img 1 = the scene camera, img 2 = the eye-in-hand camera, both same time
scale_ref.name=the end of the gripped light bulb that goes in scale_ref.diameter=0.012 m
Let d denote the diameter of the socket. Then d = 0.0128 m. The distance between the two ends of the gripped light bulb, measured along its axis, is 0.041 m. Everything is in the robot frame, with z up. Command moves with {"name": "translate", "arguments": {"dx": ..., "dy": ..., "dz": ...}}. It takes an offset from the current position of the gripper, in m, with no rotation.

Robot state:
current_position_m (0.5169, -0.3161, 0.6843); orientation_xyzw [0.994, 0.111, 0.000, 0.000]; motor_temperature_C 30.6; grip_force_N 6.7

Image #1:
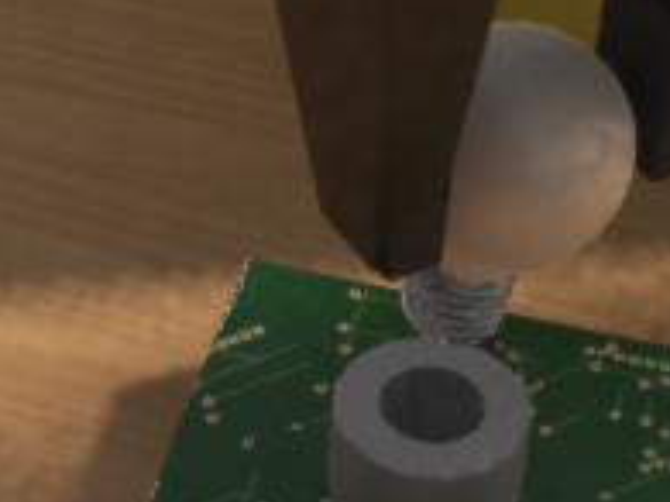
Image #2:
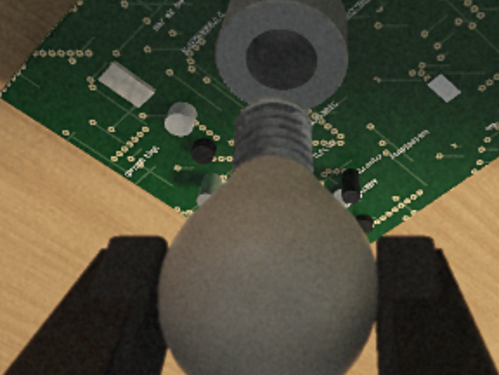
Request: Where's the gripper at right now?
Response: (0.5169, -0.3161, 0.6843)
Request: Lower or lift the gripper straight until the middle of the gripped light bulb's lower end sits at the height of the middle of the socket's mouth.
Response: {"name": "translate", "arguments": {"dx": 0.0000, "dy": 0.0000, "dz": -0.0166}}
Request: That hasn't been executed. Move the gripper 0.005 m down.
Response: {"name": "translate", "arguments": {"dx": 0.0000, "dy": 0.0000, "dz": -0.0050}}
